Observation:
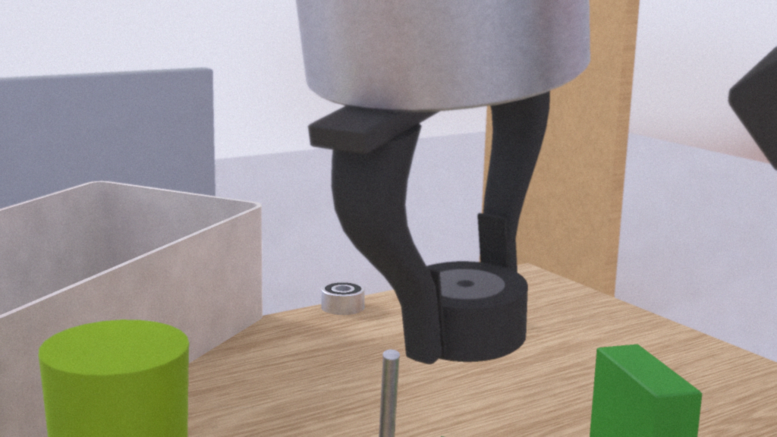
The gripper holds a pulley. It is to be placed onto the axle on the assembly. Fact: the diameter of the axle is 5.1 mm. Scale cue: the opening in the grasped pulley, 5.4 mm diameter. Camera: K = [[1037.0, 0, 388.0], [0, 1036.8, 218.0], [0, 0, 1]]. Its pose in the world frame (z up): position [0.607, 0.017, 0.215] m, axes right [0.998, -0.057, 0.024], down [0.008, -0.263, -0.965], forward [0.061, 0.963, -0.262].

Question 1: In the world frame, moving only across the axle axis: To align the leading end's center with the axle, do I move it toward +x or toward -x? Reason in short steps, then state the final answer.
Move to the right ≈ -21.8 mm, along [0.99, -0.12, -0.04]
Move further from the camera ≈ -5.9 mm, along [0.13, 0.96, 0.23]
x: -21.8 × 0.99 + -5.9 × 0.13 = -22.3 mm
Answer: -x
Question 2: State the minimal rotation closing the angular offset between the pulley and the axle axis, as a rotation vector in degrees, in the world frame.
[10, 3, 1]
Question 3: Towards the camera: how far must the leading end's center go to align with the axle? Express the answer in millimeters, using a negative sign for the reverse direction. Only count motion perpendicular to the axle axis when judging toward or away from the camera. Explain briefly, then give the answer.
Leading end at (464, 335), axle at (391, 354)
Gap along the axis ≈ 5.0 mm
Pushed straight on, it lands at (463, 349)
Its miss has a component of 11.4 px further from the camera
Scale that way ≈ 1.94 px/mm
Offset = 11.4 / 1.94 = 5.9 mm
Answer: 5.9
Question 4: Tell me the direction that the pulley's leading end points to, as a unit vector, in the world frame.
[0.04, 0.06, -1.00]
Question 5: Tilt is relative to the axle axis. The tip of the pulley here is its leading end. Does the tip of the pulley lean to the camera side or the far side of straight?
It leans to the camera side, by 10°.
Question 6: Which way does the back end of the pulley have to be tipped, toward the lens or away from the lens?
Toward the lens
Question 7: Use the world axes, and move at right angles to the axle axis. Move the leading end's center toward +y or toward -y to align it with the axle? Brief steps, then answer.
Move to the right ≈ -21.8 mm, along [0.99, -0.12, -0.04]
Move further from the camera ≈ -5.9 mm, along [0.13, 0.96, 0.23]
y: -21.8 × -0.12 + -5.9 × 0.96 = -3.0 mm
Answer: -y
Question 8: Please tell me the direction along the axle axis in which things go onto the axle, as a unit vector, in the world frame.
[-0.01, 0.24, -0.97]
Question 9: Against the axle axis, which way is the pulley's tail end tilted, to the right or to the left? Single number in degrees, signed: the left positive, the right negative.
4
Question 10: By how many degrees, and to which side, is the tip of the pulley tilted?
4° to the right
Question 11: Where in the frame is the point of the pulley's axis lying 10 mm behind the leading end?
(465, 305)
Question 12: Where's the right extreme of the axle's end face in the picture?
(399, 355)
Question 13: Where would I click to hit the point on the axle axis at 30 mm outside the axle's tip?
(396, 270)
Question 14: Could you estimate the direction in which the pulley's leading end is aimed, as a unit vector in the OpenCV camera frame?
[0.01, 0.95, 0.32]
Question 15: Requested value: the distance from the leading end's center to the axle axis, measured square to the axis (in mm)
22.6
